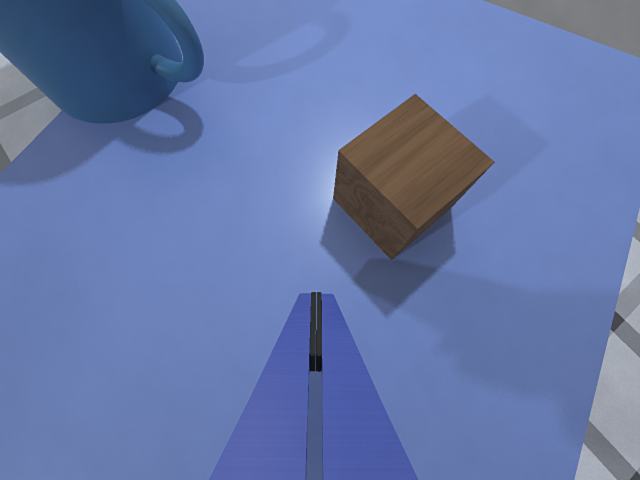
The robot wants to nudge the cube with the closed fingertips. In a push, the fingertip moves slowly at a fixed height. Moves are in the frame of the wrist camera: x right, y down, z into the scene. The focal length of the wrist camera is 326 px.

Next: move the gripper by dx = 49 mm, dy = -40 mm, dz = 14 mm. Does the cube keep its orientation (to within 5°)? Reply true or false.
false
